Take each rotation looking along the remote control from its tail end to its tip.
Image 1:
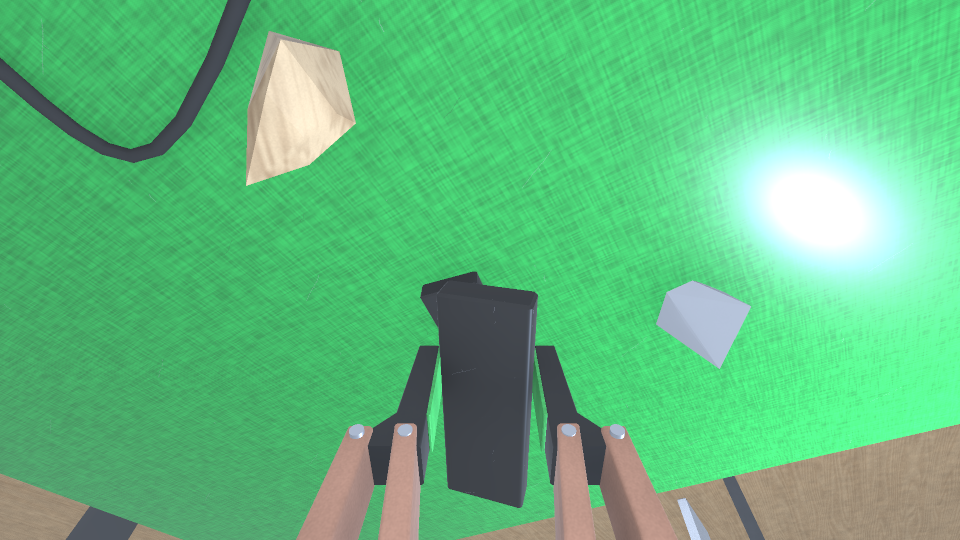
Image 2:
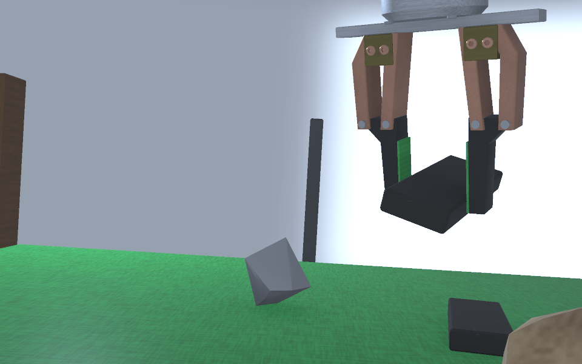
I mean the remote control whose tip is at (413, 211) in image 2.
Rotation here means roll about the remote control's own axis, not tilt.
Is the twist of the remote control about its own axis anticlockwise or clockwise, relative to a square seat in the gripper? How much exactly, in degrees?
16° anticlockwise
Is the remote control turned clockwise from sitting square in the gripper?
no
